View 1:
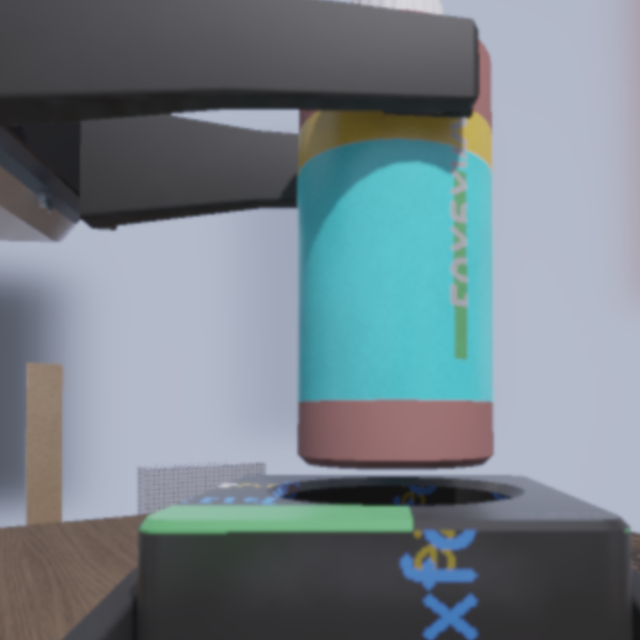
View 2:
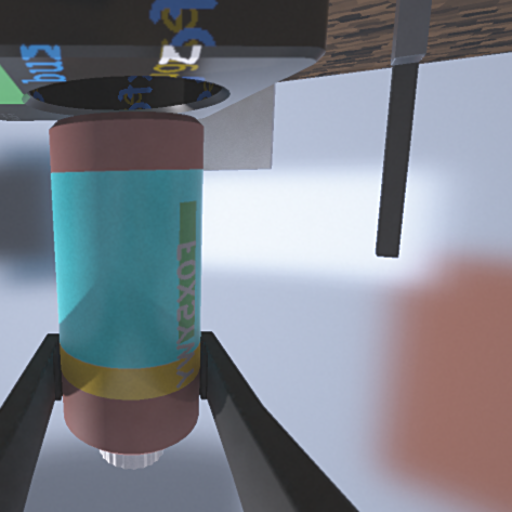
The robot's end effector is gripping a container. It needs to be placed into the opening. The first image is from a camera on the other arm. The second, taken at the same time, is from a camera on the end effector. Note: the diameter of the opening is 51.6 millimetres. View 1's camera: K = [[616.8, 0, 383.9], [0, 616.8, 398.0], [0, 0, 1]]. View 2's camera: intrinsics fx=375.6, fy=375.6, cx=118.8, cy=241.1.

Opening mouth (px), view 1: [395, 488]
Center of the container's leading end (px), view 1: [395, 463]
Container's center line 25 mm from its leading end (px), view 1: [395, 349]
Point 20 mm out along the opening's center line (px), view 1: [395, 397]
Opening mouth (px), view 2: [125, 101]
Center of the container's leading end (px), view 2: [125, 122]
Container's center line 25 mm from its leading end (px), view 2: [127, 212]
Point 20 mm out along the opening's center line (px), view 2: [126, 175]
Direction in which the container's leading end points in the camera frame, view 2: [-0.02, -0.98, -0.18]
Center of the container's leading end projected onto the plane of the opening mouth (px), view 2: [125, 101]
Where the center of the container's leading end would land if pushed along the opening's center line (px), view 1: [395, 488]
